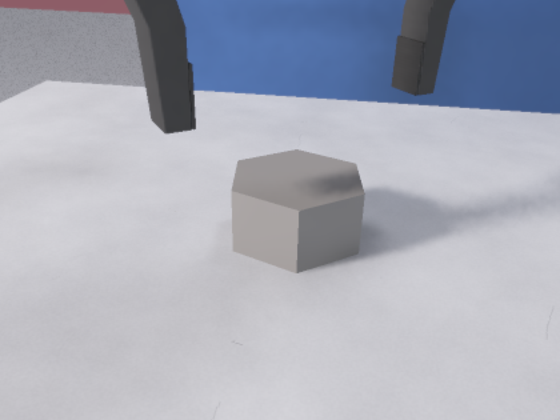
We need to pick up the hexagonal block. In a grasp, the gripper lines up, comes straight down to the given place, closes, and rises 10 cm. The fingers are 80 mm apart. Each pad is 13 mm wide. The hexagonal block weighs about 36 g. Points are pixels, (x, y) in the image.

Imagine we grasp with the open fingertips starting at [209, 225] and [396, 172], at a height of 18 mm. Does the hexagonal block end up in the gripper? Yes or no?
Yes
